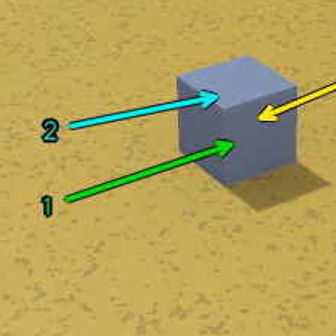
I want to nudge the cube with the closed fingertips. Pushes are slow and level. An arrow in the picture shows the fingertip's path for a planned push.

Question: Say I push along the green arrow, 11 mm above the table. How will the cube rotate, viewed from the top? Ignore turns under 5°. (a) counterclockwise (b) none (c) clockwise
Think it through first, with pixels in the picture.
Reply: The push goes from [67, 199] to [230, 144].
In the picture, it goes mostly right.
The center of mass is at [236, 119].
The push's line passes below the center of mass.
Pushing right, below the center of mass, turns it counterclockwise.
Answer: a
